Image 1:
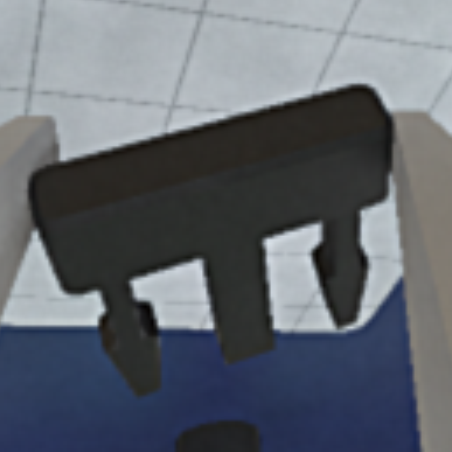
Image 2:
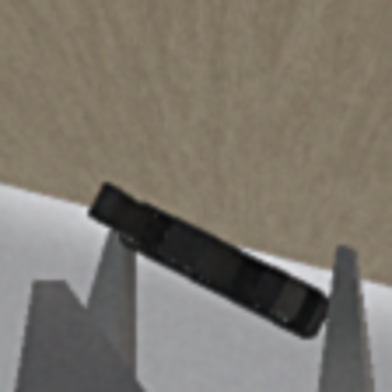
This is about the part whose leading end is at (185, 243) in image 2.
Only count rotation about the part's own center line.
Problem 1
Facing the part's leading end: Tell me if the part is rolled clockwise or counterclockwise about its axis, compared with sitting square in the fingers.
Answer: clockwise
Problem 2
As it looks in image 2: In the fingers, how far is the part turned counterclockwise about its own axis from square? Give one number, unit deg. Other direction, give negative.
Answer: -19
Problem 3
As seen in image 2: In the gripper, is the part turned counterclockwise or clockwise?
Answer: clockwise
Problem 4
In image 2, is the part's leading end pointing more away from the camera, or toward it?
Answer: toward
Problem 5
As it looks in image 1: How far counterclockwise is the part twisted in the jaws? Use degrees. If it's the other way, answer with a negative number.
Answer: 19
